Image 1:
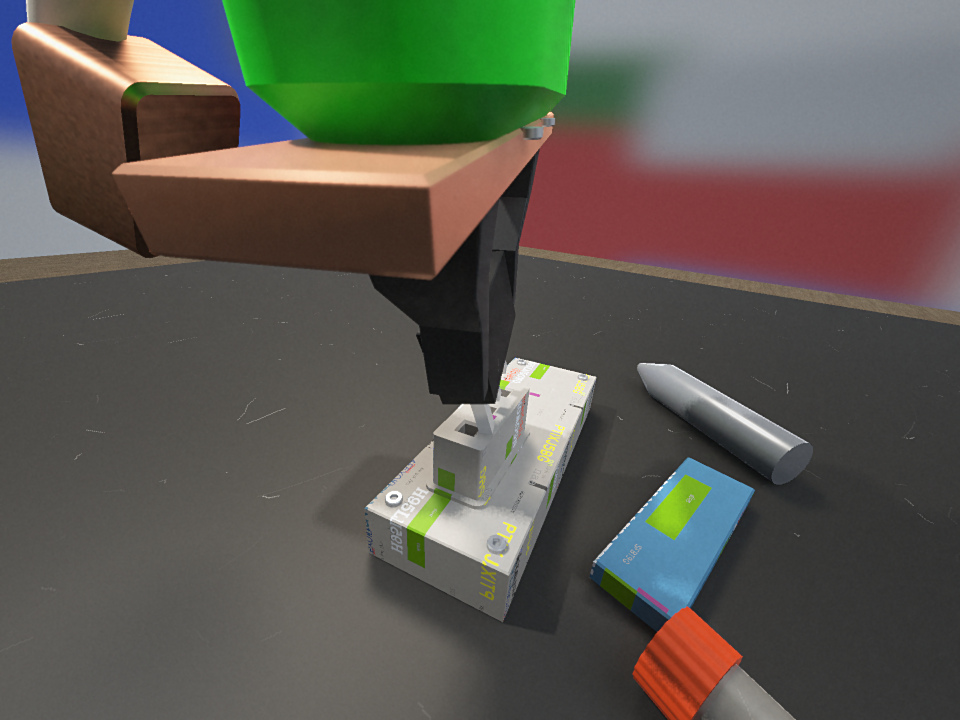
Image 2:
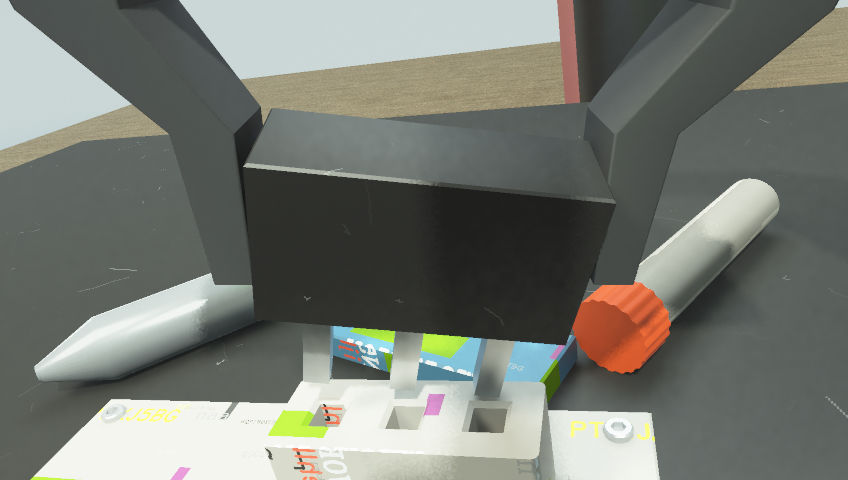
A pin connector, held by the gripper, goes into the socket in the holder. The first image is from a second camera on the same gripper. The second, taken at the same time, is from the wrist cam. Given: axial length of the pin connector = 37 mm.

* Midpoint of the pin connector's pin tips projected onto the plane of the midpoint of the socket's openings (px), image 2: (408, 403)
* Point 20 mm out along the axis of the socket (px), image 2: (375, 293)
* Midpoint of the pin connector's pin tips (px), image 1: (494, 397)
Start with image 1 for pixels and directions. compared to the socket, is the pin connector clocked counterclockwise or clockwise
counterclockwise
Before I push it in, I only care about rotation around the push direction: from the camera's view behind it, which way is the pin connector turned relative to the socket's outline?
Counterclockwise
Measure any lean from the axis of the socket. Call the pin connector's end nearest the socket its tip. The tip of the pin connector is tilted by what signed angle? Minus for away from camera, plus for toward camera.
-15°
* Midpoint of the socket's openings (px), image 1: (487, 407)
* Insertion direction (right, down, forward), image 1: [-0.06, 0.91, 0.42]
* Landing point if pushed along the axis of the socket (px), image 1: (493, 409)
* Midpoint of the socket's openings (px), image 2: (404, 413)
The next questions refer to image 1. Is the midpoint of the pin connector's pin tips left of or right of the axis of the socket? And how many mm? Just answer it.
Right, 2.0 mm
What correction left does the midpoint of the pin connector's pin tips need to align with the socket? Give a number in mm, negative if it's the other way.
2.0
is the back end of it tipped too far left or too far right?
left
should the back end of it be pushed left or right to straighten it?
right
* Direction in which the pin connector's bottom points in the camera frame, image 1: [0.21, 0.77, 0.60]
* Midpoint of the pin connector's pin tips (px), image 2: (402, 379)
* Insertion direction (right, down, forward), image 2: [0.17, 0.89, 0.41]
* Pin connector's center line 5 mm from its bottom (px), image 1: (491, 384)
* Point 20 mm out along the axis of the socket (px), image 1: (491, 347)
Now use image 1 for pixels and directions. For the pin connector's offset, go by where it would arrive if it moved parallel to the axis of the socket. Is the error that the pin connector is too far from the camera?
No
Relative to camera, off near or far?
Near
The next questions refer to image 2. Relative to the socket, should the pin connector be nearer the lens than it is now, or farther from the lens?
Nearer
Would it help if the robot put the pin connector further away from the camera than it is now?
No
